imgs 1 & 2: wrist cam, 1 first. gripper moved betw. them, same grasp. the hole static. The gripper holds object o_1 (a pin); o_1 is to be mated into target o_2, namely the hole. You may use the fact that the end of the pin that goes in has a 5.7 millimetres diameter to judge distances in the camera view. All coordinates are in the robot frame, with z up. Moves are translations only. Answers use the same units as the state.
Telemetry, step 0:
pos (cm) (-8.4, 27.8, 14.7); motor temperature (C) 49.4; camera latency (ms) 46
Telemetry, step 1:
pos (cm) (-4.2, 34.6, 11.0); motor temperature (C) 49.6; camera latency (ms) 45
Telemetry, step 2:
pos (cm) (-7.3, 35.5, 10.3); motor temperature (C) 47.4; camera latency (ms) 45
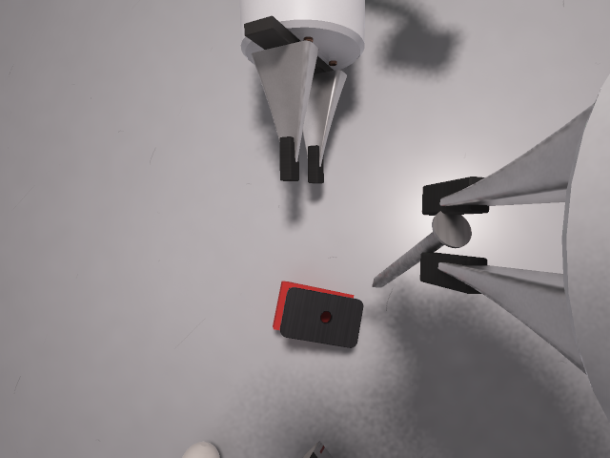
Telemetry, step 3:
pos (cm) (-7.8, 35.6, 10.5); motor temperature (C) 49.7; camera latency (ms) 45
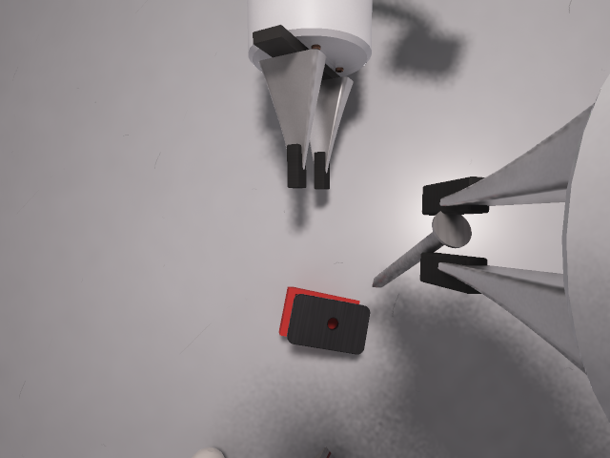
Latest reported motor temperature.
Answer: 49.7 C

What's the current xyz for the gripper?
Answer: (-7.8, 35.6, 10.5)
